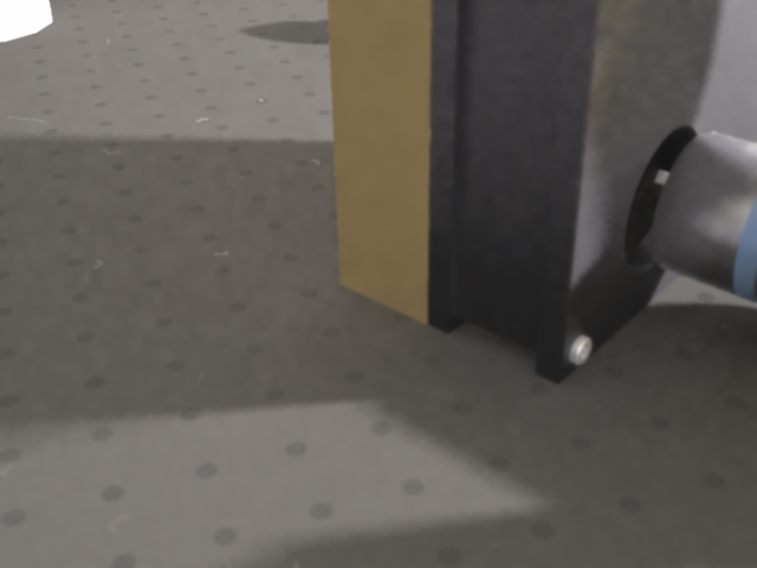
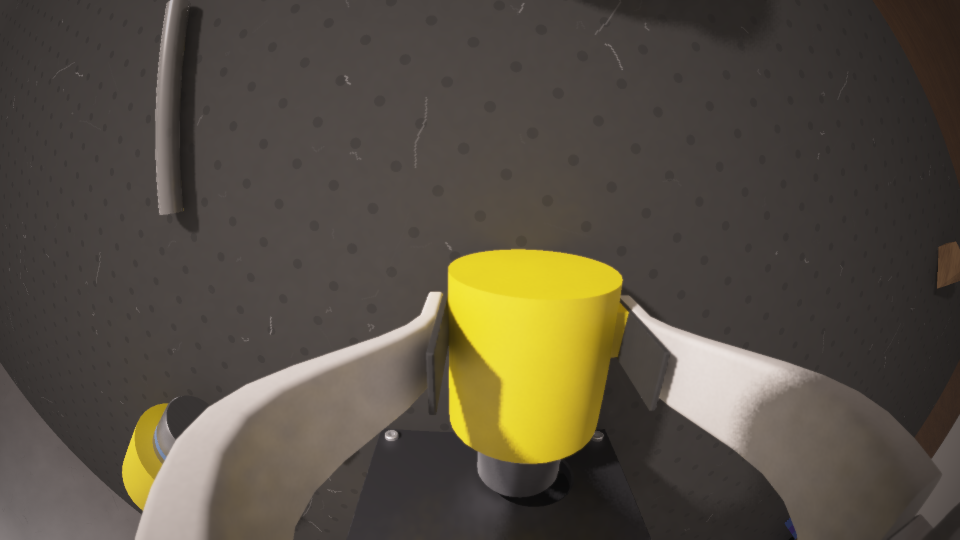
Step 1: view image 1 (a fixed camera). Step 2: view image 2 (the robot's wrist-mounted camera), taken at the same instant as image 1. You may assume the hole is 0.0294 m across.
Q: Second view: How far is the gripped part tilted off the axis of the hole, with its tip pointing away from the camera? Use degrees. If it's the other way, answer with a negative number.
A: 0
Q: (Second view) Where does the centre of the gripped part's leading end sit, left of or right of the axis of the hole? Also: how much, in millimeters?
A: Left, 5 mm
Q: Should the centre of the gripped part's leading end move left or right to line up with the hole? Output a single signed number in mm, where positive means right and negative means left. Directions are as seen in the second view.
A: 5
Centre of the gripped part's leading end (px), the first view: (684, 200)
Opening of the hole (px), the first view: (663, 200)
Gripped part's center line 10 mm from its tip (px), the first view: (731, 215)
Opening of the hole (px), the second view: (532, 475)
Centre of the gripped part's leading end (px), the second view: (517, 469)
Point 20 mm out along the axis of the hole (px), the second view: (537, 435)
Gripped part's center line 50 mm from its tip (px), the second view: (529, 349)
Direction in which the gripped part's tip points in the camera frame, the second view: [-0.02, 0.96, 0.28]
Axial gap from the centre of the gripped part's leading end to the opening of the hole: 2 mm
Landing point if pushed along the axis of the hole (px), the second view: (517, 473)
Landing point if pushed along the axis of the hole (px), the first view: (674, 197)
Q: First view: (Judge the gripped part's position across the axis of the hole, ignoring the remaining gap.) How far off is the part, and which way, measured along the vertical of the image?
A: 1 mm toward the top
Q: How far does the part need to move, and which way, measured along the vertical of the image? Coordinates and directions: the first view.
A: 1 mm toward the bottom
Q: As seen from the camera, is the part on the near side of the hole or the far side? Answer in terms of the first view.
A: far
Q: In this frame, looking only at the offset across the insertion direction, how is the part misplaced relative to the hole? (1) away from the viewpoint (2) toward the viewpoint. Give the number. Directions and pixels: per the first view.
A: 1
